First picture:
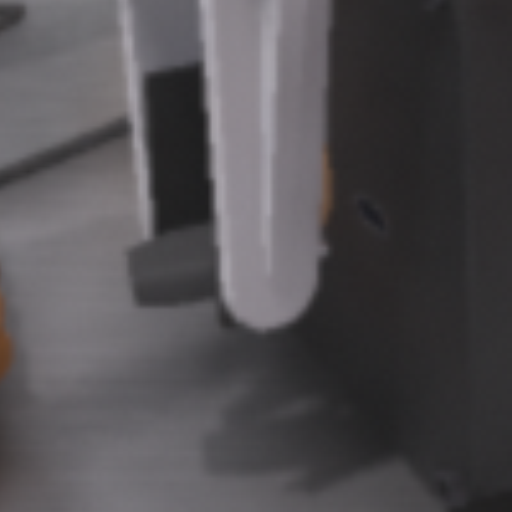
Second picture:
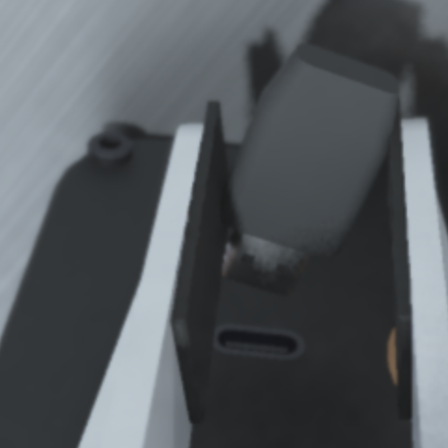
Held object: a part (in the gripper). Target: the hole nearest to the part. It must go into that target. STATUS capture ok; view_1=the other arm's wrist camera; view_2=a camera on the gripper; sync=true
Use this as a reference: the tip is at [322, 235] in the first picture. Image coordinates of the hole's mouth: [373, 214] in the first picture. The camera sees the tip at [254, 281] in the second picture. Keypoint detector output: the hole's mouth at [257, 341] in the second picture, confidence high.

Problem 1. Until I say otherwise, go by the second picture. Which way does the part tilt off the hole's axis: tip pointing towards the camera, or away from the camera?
towards
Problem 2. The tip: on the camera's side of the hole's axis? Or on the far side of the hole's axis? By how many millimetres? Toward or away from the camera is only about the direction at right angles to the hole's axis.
0 mm
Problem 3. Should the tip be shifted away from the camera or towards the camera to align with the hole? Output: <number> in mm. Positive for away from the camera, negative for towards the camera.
0
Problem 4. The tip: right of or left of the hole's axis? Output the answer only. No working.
left
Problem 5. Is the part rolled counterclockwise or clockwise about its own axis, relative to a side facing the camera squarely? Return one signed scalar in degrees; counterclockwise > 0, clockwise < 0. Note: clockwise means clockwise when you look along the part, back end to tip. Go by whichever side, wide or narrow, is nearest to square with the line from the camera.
11
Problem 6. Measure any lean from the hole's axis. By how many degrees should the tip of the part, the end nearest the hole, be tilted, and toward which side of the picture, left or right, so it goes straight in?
13° to the right
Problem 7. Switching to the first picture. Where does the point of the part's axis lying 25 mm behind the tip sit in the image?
[139, 276]
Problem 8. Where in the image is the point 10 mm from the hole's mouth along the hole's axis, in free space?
[305, 231]
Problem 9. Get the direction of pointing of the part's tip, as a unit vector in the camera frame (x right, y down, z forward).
[0.98, -0.22, 0.03]
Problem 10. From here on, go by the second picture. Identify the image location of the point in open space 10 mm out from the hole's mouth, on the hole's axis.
[267, 271]
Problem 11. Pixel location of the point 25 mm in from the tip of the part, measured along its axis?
[344, 78]
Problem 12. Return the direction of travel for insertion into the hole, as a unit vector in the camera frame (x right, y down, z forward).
[-0.14, 0.82, 0.55]
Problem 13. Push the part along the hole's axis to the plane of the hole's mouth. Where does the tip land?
[247, 337]
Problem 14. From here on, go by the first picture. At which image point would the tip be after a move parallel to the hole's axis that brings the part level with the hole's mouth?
[377, 221]
